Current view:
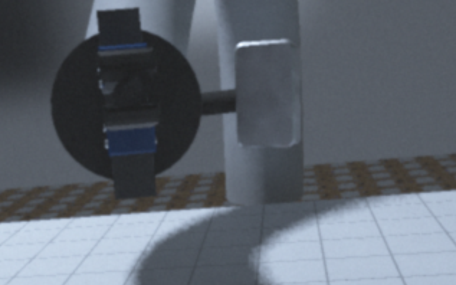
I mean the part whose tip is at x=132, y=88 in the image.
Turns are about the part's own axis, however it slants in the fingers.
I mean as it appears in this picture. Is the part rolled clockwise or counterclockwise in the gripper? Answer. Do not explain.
Counterclockwise

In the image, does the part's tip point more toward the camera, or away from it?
Toward
